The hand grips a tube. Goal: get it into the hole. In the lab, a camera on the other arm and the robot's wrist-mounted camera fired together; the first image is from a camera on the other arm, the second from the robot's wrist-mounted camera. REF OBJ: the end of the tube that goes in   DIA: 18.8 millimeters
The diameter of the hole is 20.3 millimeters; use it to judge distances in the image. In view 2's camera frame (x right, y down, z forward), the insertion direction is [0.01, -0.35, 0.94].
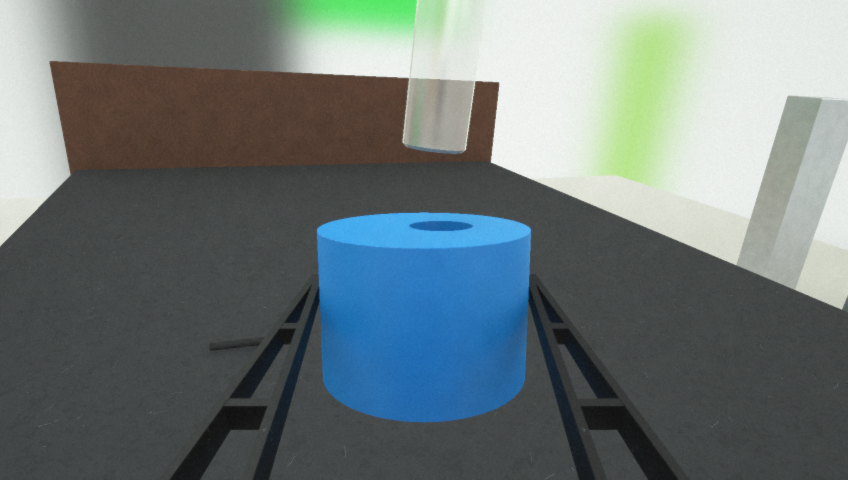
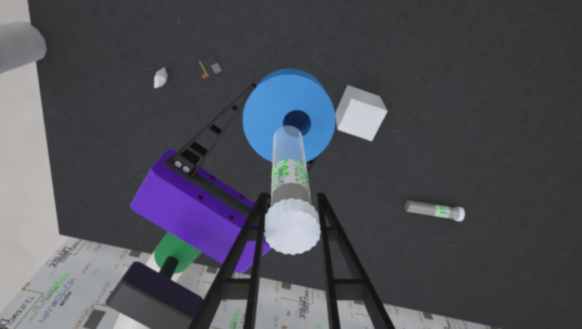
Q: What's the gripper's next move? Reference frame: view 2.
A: Tilt the tube's back end 8.7° toward the top of the picture, pivoting on its tip. Move the tube 0.61 cm to the right and 0.39 cm toward the top of the picture. Then slide it straight in.
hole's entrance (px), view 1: [440, 225]
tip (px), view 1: [433, 148]
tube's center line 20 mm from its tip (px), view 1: [442, 78]
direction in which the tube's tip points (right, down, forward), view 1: [-0.12, 0.95, 0.29]
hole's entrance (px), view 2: [296, 123]
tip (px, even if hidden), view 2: [287, 138]
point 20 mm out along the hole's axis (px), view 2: [297, 131]
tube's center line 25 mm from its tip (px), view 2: [288, 156]
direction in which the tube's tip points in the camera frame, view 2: [-0.03, -0.48, 0.87]
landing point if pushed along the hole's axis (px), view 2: [288, 129]
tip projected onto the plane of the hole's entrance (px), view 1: [433, 229]

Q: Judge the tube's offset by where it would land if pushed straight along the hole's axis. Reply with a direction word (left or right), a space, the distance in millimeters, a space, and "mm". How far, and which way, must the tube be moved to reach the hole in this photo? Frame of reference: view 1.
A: right 2.3 mm

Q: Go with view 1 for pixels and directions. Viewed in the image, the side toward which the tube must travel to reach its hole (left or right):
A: Right

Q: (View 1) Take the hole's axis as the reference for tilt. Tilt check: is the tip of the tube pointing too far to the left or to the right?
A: left

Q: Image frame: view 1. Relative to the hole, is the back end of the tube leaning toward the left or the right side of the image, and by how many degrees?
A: Toward the right side, 6.9 degrees

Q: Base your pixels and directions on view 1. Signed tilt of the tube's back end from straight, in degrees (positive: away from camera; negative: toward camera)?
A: -5.6°

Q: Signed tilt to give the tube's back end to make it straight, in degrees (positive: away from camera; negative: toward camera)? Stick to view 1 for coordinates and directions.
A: +5.6°

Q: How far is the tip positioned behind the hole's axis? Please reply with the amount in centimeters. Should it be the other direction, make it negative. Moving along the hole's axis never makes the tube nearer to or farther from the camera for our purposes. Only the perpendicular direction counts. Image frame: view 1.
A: -0.68

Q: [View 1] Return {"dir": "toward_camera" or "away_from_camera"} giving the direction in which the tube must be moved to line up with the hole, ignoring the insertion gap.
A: {"dir": "away_from_camera"}
